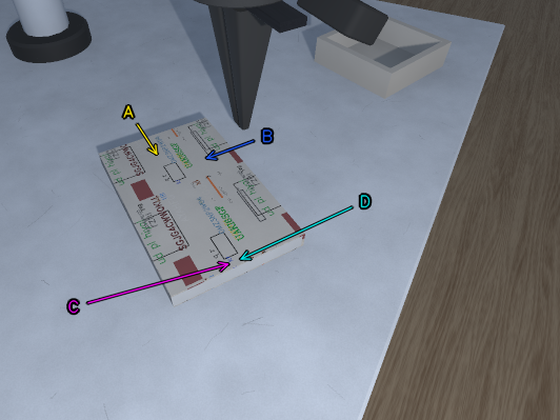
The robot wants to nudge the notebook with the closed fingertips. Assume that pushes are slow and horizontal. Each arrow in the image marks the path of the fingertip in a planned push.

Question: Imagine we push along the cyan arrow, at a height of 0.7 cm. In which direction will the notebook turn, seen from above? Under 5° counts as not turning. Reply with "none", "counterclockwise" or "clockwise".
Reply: clockwise
